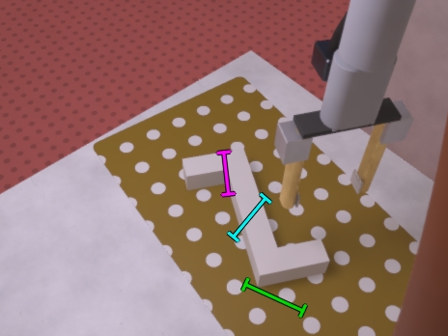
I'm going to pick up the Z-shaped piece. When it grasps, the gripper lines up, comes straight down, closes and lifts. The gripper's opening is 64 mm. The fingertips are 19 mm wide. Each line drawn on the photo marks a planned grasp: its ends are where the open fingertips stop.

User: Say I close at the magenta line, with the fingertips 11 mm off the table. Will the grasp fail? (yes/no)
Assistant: yes
